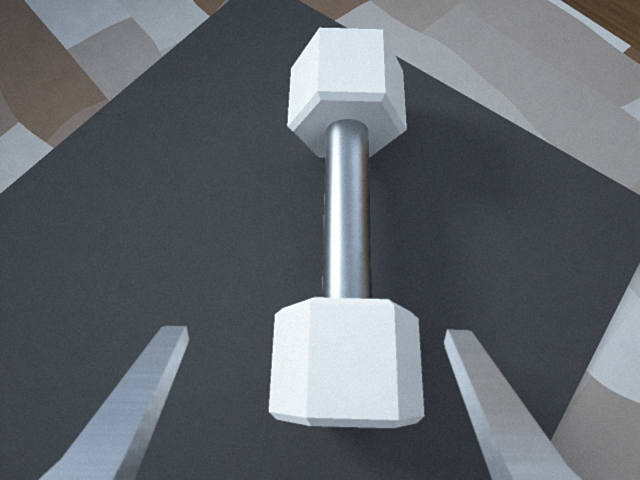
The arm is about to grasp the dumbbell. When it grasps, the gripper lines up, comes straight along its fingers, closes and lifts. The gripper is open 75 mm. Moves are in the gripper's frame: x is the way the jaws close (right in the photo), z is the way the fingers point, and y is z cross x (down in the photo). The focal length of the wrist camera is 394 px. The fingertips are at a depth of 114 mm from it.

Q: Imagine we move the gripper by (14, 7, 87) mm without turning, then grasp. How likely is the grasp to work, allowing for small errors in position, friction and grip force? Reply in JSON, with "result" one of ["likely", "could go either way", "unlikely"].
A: {"result": "unlikely"}

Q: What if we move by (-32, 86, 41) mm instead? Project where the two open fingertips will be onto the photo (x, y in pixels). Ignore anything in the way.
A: (173, 405) and (326, 407)

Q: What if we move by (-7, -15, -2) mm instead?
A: (151, 295) and (433, 299)

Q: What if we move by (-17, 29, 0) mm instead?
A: (148, 398) and (378, 401)

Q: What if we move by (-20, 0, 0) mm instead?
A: (119, 331) and (377, 335)
